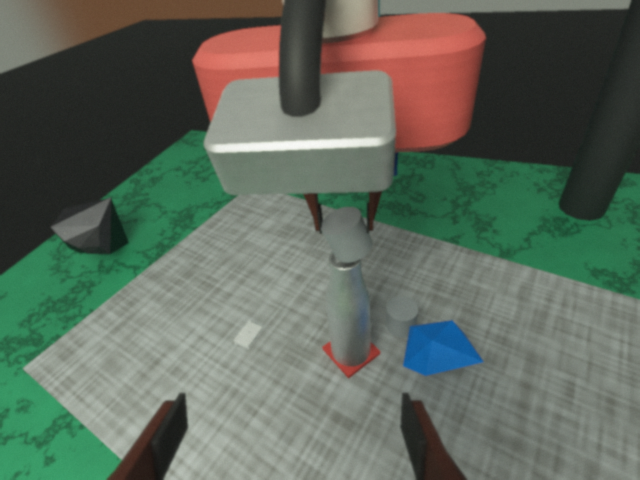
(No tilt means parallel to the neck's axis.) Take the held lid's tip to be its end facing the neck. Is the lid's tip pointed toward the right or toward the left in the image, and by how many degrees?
Toward the right, 17°
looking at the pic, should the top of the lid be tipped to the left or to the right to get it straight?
right
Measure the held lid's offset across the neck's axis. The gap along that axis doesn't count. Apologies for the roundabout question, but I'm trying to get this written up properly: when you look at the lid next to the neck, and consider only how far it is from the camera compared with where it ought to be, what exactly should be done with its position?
Move it closer to the camera
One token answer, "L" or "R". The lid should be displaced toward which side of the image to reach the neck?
L
